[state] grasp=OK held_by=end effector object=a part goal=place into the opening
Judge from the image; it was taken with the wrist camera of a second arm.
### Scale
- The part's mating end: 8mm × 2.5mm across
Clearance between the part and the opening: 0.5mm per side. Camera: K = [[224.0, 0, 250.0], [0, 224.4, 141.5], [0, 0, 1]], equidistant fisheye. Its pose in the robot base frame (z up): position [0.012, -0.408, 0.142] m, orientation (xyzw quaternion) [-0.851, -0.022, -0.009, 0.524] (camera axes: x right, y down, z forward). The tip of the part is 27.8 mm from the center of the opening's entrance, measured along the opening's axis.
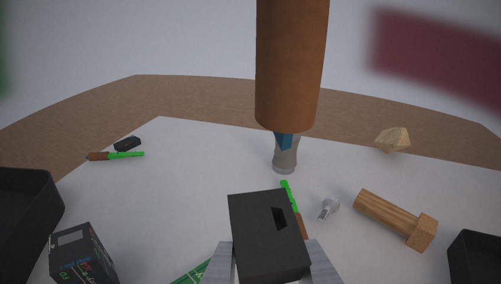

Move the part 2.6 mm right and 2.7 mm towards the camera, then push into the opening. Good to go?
No. Swing the part's rear end 2 degrees towards the camera, pivoting on its leading end. Then make that move, and push it straight in.
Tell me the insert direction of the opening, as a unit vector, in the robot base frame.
[0.02, 0.20, -0.98]
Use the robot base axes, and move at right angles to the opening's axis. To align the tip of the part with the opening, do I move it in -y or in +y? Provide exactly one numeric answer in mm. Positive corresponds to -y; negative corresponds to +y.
3.0
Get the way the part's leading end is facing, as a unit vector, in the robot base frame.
[0.03, 0.16, -0.99]
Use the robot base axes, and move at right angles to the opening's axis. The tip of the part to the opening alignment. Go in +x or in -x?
+x
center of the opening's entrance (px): [279, 217]
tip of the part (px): [282, 141]
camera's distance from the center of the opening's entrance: 7.1 cm
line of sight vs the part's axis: 55 degrees
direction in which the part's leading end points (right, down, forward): [-0.01, 0.81, 0.58]
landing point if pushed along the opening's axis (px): [272, 209]
